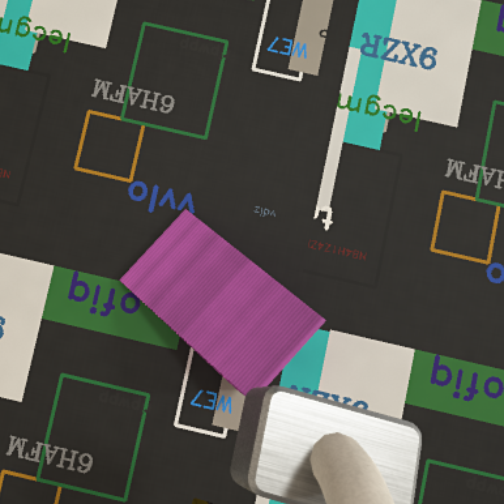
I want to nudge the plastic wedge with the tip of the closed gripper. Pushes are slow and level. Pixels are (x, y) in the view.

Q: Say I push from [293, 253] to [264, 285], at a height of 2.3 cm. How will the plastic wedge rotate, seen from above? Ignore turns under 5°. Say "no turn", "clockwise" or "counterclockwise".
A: no turn
